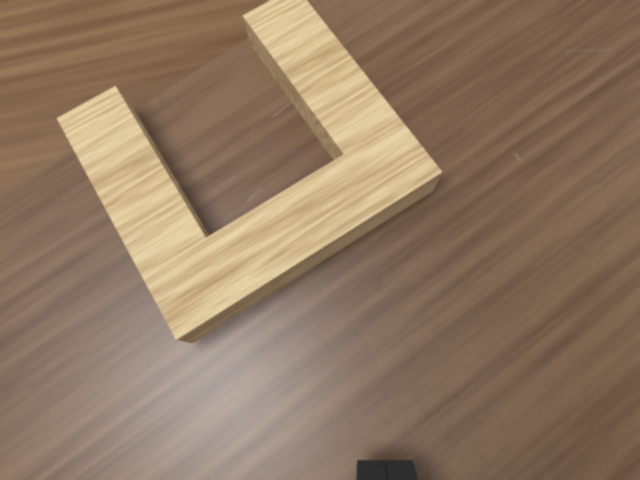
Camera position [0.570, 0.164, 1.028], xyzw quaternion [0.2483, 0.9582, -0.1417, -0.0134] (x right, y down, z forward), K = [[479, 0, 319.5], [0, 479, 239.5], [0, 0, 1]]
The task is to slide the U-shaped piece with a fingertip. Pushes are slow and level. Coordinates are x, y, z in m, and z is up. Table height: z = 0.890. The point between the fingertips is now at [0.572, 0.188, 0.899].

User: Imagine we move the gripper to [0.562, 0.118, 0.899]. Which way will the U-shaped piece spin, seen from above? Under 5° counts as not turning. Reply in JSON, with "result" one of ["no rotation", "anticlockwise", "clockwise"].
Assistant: {"result": "no rotation"}

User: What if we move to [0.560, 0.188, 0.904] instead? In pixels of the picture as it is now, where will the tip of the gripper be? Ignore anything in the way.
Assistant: [428, 453]
